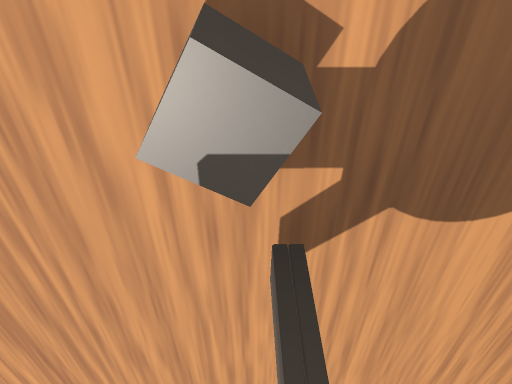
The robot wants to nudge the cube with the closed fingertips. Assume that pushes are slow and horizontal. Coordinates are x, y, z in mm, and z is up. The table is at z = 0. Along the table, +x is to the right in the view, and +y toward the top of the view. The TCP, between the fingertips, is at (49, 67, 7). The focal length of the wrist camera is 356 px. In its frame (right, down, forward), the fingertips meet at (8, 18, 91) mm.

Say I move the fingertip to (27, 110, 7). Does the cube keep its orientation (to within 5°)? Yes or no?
No

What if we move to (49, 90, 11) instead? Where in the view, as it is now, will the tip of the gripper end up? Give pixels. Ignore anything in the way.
(293, 203)

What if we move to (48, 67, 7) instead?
(280, 261)
